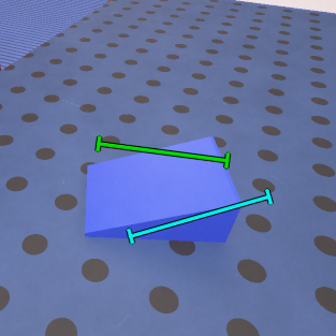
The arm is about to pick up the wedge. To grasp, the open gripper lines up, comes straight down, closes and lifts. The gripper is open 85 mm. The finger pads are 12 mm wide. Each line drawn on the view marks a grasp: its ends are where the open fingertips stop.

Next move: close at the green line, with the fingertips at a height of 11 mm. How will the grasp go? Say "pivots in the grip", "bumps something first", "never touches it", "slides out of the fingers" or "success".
slides out of the fingers
